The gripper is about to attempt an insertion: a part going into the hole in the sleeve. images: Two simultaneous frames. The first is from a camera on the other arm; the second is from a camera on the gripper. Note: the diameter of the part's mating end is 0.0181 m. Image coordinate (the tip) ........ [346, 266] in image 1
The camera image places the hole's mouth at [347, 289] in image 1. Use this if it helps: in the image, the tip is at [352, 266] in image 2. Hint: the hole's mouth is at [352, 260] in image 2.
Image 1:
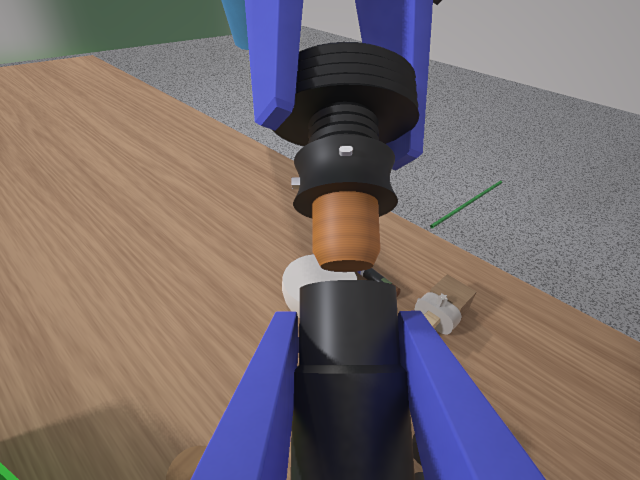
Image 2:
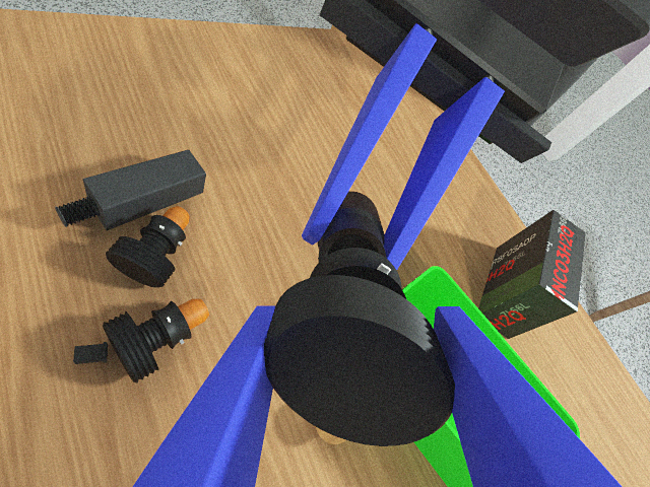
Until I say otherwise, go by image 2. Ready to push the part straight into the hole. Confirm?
Yes. It's lined up and straight, so guide it straight in.
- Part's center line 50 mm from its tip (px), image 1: [342, 104]
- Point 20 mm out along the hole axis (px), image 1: [345, 216]
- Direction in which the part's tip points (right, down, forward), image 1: [0.00, 0.95, -0.30]
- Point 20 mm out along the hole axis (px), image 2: [353, 285]
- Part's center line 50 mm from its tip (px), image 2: [358, 358]
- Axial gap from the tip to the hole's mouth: 6.0 mm
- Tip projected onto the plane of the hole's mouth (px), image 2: [352, 260]
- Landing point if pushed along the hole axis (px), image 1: [347, 289]
